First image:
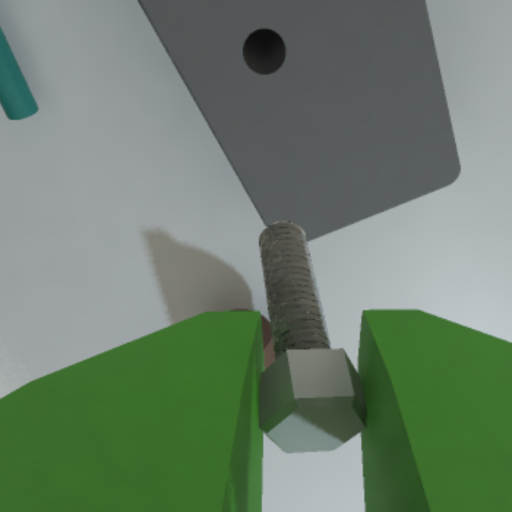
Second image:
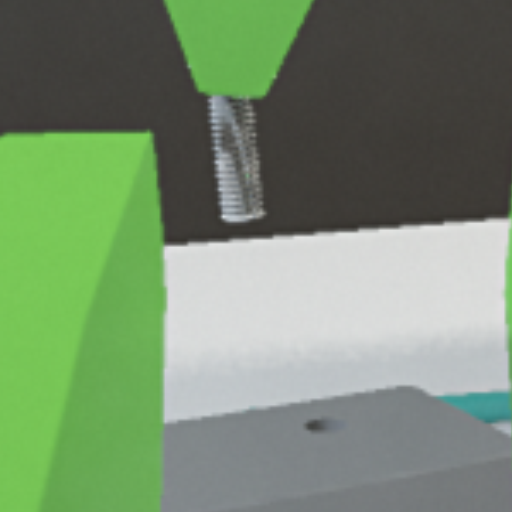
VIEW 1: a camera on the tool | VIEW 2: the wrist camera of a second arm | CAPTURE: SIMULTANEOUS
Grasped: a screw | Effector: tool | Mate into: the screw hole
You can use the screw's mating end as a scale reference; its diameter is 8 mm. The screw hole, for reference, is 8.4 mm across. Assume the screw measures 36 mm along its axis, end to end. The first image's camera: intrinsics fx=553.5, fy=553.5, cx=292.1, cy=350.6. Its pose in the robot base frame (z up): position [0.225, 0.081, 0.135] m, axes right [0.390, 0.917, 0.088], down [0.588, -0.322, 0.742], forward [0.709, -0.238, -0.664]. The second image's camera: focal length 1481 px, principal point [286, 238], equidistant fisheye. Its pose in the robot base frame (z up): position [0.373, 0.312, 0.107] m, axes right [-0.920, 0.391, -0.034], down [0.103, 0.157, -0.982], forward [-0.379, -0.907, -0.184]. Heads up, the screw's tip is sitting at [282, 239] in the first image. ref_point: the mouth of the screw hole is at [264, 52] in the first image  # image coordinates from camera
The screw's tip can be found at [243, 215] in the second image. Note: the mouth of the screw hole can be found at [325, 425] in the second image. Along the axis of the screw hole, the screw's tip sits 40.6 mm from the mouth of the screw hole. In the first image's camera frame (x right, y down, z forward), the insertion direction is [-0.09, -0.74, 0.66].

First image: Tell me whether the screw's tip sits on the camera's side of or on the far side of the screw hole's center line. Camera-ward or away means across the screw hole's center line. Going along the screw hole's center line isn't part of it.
far side

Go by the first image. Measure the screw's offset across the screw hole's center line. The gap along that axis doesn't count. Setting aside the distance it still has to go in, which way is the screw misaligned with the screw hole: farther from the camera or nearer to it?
Farther

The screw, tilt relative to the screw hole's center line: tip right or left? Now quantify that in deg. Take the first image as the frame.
left, 2 degrees

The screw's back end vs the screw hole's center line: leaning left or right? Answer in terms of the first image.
right

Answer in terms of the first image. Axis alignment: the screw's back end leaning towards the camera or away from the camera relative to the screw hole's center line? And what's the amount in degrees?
away, 4 degrees
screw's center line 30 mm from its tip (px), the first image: [310, 390]
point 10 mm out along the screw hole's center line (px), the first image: [267, 73]
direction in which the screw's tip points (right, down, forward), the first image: [-0.13, -0.78, 0.61]
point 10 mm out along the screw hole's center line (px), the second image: [324, 374]
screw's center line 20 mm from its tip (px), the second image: [231, 107]
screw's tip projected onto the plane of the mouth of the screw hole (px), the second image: [251, 428]
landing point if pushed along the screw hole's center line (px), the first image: [267, 122]

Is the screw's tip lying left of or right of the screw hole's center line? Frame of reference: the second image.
left
